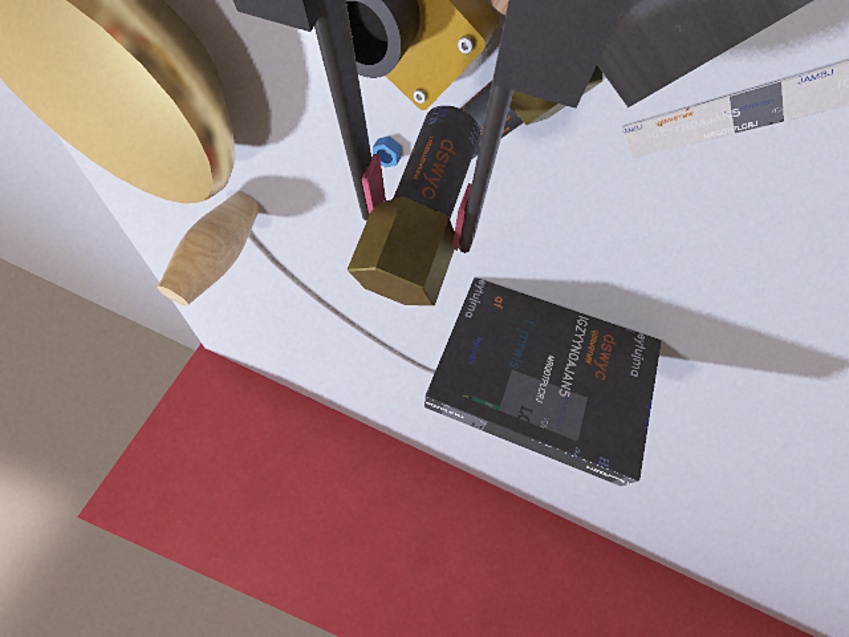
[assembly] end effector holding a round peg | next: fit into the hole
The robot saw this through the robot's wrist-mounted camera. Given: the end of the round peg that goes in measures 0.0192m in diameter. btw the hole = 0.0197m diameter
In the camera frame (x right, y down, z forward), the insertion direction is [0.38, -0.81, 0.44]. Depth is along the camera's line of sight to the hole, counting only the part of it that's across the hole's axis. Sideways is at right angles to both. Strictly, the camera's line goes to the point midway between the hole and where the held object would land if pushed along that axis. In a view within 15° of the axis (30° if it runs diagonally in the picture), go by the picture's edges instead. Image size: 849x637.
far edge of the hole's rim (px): (349, 56)
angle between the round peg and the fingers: 92 deg
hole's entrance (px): (360, 34)
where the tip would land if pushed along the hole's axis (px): (462, 108)
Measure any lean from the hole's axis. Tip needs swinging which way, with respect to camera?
Away from the camera.
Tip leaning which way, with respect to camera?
Toward the camera.
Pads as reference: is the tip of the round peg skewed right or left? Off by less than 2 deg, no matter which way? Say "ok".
ok
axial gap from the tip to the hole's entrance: 9.0 mm
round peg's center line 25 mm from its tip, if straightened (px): (425, 175)
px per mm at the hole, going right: 3.4
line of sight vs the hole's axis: 40 deg
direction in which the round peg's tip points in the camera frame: [0.33, -0.91, 0.24]
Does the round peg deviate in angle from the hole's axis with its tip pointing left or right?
left
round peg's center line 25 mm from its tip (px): (429, 188)
